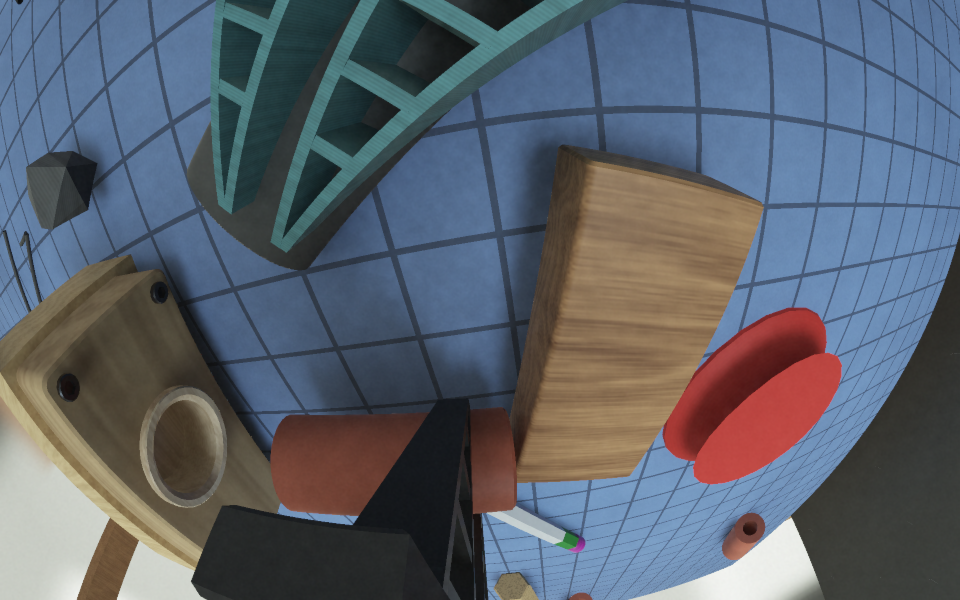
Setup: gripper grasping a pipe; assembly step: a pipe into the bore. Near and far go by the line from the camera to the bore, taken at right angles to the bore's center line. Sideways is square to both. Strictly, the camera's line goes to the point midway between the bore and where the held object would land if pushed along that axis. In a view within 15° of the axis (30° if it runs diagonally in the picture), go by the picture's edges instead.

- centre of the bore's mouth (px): (191, 447)
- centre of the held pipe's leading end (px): (295, 463)
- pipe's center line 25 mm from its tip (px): (385, 465)
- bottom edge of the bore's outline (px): (188, 494)
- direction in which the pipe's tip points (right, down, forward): [-1.00, 0.07, -0.06]
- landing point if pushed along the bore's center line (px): (213, 449)
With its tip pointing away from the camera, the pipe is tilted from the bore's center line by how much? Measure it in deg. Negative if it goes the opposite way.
-3
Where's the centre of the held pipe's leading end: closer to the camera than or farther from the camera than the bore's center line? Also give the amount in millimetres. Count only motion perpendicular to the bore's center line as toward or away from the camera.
9.7 mm farther
